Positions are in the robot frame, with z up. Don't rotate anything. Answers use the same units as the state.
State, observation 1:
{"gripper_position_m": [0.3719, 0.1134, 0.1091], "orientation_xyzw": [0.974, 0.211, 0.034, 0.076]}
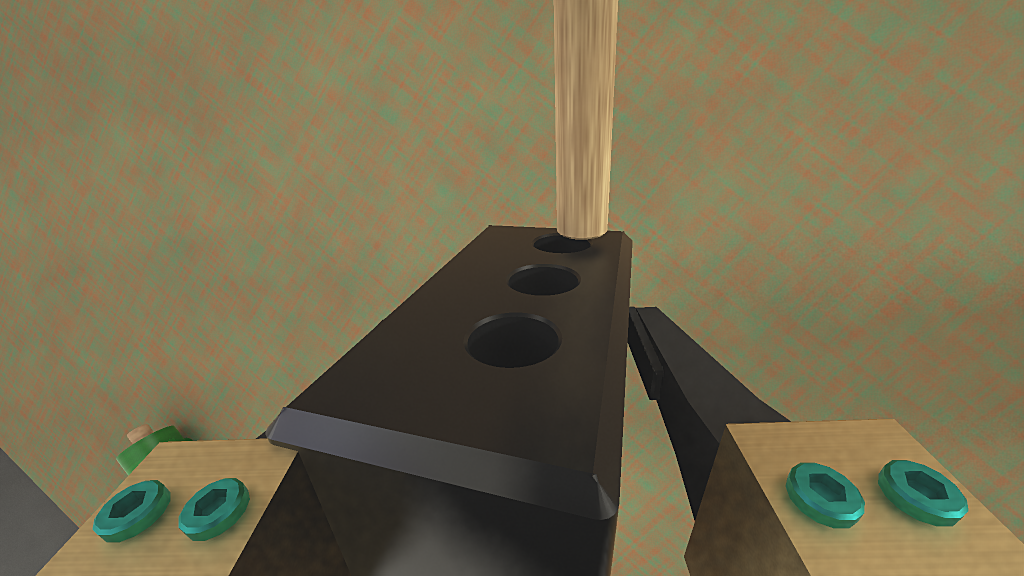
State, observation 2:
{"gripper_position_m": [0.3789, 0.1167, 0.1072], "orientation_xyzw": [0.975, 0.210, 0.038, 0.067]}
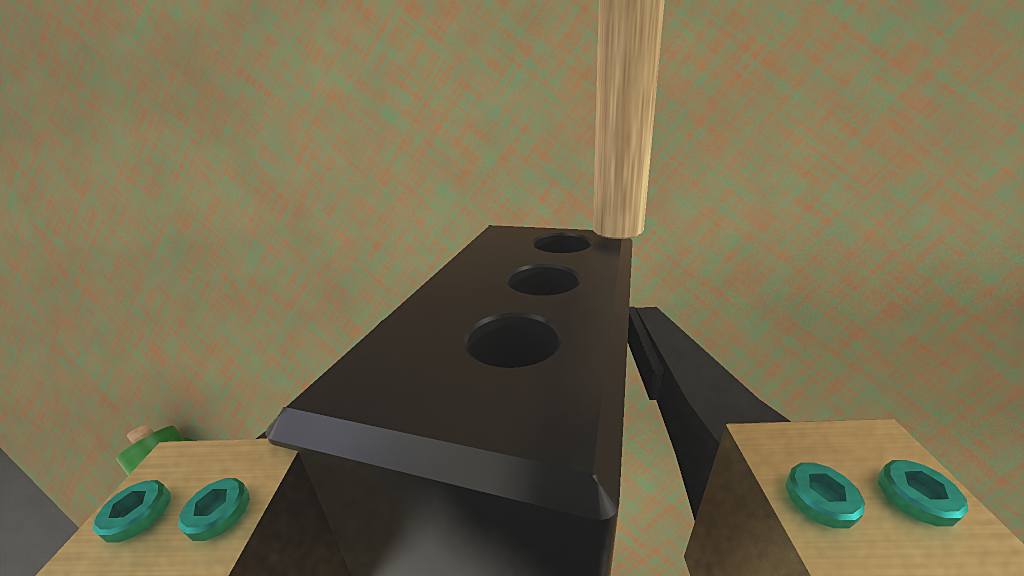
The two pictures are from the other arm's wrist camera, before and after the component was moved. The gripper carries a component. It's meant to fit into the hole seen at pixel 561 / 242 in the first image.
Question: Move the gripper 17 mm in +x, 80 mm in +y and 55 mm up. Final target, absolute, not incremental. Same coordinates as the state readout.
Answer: [0.3959, 0.1967, 0.1622]
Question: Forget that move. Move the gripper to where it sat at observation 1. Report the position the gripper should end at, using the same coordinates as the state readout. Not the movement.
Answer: [0.3719, 0.1134, 0.1091]
